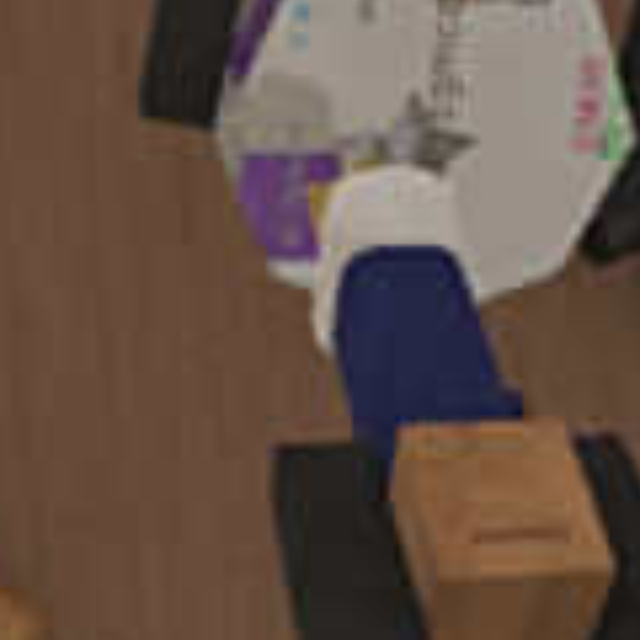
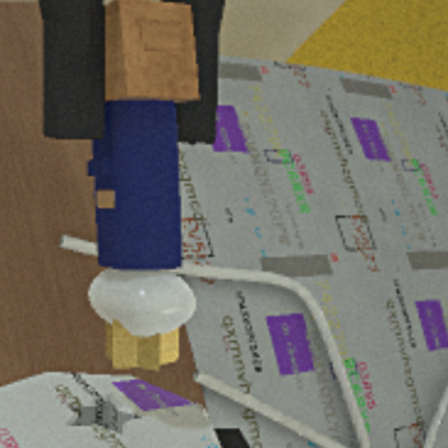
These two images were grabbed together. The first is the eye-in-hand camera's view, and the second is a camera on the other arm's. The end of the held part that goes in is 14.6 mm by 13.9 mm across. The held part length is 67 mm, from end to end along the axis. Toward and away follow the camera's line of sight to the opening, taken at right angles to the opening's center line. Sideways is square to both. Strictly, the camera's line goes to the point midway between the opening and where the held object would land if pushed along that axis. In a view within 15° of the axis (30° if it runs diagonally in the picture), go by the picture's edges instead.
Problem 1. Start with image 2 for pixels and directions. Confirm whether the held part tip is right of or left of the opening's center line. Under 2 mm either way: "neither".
right

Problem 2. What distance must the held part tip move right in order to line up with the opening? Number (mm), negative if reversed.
-7

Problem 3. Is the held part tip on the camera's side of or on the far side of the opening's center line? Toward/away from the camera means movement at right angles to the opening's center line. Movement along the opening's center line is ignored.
far side

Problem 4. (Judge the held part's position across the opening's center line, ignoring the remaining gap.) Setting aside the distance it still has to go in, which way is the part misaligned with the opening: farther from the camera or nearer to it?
Farther

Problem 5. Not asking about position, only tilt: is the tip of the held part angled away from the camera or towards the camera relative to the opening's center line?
towards

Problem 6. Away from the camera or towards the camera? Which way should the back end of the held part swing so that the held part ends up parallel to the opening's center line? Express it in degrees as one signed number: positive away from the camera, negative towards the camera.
-7
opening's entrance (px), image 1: (409, 161)
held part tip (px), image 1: (363, 200)
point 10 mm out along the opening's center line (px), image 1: (427, 198)
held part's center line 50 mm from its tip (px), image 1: (460, 522)
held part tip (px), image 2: (140, 362)
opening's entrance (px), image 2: (102, 413)
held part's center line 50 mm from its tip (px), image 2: (131, 102)
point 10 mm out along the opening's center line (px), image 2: (106, 365)
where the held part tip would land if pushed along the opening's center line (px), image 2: (135, 408)
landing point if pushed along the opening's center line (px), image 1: (348, 163)

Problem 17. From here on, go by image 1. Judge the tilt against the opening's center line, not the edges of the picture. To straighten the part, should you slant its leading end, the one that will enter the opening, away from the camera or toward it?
away

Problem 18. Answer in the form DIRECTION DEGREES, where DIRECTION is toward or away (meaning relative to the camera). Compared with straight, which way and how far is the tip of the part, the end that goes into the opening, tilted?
toward 8
